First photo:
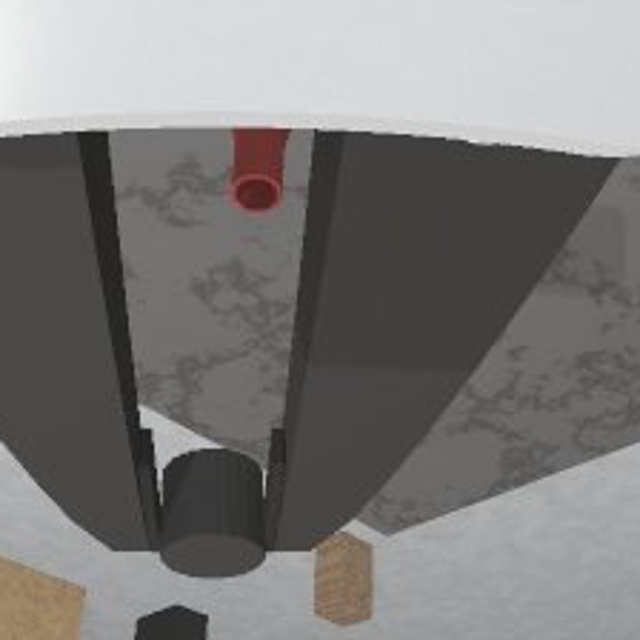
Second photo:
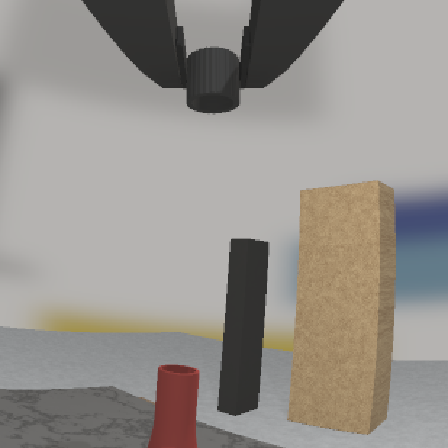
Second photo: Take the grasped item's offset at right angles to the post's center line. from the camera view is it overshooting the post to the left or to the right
to the right

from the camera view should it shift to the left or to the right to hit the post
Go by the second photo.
to the left

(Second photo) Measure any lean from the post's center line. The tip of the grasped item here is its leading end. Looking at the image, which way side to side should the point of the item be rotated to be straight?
Left

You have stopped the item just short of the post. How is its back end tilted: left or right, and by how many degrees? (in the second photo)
Left, 4°

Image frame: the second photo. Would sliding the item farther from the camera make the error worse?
No

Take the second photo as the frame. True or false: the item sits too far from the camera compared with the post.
False

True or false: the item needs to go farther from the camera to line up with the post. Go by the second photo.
True
